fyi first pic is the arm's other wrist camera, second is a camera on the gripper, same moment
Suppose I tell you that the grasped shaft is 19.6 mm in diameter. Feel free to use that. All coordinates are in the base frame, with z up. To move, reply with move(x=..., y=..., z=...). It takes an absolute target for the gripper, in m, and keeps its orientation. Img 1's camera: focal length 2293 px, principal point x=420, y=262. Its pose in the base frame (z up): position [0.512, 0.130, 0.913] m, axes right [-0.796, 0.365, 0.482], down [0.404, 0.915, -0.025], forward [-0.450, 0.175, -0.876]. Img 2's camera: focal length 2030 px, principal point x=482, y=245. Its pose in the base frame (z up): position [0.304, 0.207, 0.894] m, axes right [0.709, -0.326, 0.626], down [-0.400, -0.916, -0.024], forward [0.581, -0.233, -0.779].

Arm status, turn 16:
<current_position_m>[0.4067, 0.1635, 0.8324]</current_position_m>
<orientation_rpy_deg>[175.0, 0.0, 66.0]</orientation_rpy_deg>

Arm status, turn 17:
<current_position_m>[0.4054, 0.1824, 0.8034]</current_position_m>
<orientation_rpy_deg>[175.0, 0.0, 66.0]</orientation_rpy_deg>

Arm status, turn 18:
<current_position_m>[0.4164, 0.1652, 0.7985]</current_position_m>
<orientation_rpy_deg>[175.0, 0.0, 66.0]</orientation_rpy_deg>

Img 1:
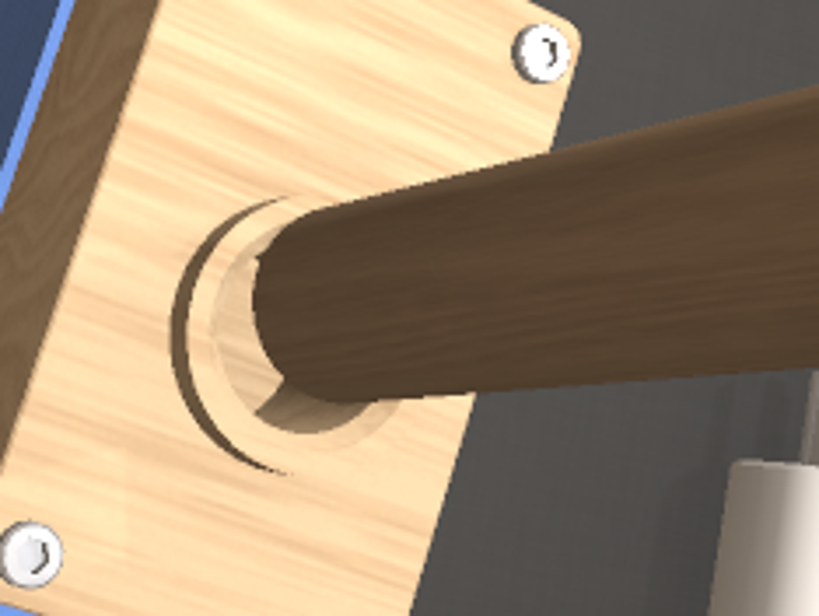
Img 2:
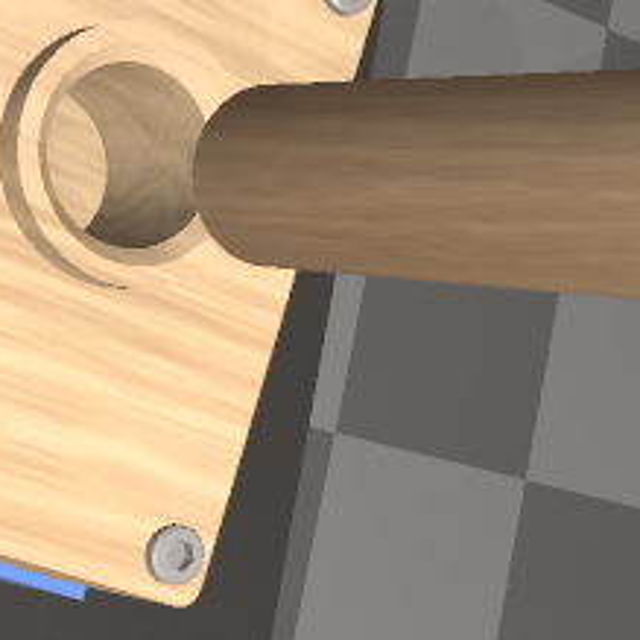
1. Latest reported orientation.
[175.0, 0.0, 66.0]

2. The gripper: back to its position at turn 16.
move(x=0.4067, y=0.1635, z=0.8324)

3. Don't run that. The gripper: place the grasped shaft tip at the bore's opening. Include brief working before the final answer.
Now at [0.4164, 0.1652, 0.7985]
Move by [-0.0041, 0.0052, -0.0157]
x: 0.4164 - 0.0041 = 0.4123
y: 0.1652 + 0.0052 = 0.1704
z: 0.7985 - 0.0157 = 0.7828
Answer: move(x=0.4123, y=0.1704, z=0.7828)
